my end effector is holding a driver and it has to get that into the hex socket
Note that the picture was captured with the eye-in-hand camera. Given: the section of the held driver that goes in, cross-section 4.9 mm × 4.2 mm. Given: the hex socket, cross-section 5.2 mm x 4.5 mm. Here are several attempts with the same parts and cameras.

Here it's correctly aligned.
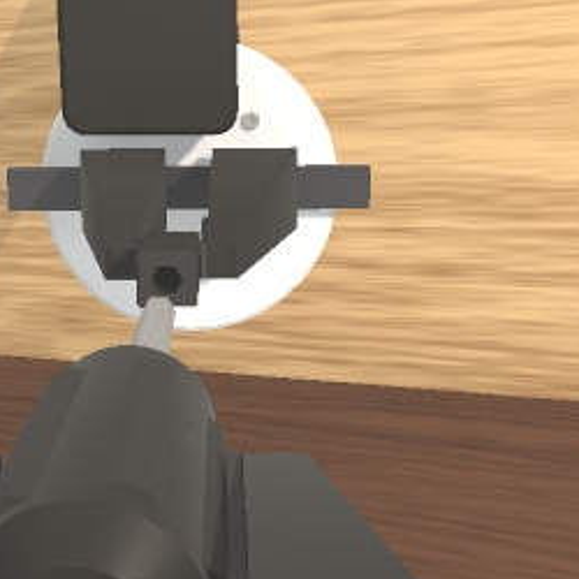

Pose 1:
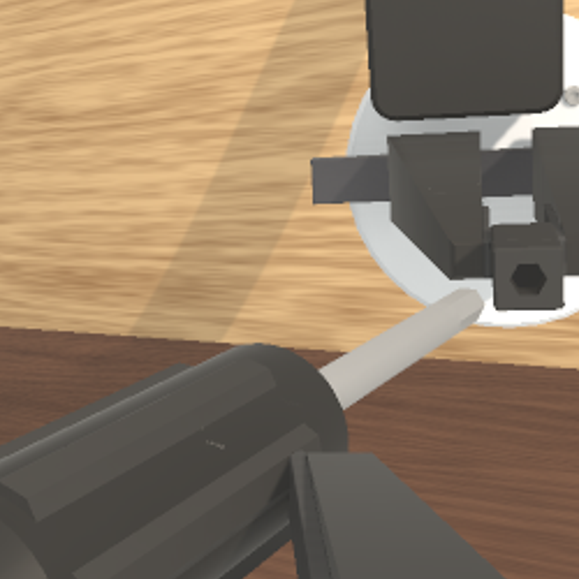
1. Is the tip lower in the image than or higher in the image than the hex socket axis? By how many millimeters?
1 mm lower
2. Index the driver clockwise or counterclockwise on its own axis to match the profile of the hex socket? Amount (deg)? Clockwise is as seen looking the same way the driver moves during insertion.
0.9° clockwise
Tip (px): x=468, y=303
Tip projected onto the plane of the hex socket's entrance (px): x=469, y=285
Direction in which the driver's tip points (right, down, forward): [0.49, -0.18, 0.85]
